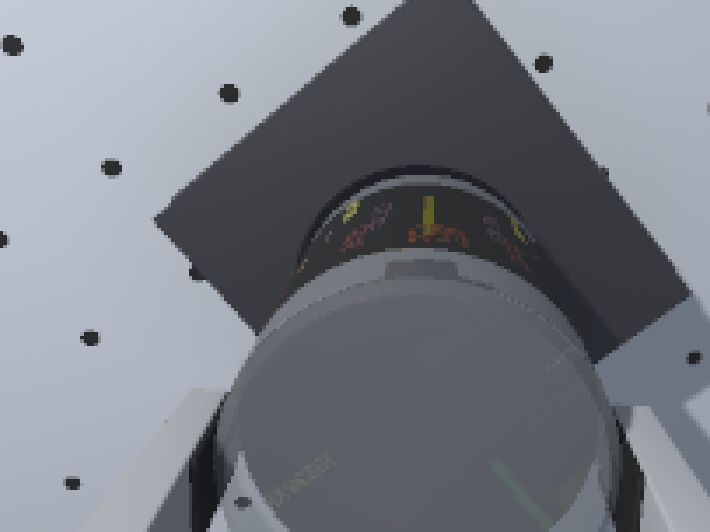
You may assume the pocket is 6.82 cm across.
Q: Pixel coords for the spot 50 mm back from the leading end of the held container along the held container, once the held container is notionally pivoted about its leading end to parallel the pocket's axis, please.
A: (420, 361)
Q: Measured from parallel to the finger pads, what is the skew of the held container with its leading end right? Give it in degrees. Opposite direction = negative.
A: 0
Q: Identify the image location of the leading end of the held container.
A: (423, 294)
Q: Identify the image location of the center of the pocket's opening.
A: (419, 288)
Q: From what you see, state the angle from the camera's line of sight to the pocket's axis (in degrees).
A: 16°
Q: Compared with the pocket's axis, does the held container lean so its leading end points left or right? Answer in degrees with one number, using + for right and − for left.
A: 0
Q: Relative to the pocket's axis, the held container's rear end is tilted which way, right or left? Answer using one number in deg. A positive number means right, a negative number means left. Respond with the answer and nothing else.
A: 0
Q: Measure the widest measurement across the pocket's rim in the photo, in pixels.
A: 249 px
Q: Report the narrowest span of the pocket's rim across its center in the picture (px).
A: 238 px
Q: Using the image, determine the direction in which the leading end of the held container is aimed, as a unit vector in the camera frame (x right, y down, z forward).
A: [0.01, -0.27, 0.96]
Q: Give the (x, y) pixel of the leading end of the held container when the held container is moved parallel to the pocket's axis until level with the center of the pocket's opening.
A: (423, 289)
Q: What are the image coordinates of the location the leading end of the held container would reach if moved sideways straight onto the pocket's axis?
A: (419, 293)
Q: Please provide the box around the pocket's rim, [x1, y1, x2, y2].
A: [295, 164, 544, 404]
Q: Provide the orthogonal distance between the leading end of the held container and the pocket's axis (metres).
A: 0.0011 m
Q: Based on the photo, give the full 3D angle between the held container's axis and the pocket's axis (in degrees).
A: 0°
